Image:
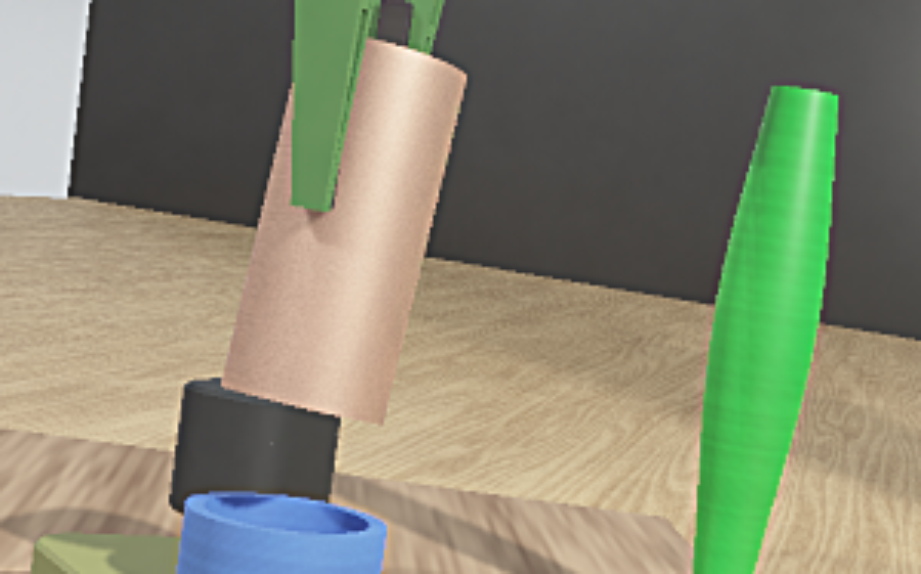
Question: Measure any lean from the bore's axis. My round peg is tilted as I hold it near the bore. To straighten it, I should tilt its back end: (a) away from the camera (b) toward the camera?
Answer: b

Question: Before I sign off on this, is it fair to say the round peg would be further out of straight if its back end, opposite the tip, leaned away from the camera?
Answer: Yes

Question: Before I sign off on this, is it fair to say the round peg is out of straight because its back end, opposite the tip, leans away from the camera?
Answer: Yes

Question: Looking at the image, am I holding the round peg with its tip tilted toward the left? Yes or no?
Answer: Yes

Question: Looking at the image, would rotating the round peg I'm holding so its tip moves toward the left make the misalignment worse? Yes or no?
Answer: Yes

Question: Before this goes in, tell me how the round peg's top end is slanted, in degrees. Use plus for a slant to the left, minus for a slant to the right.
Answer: -6°
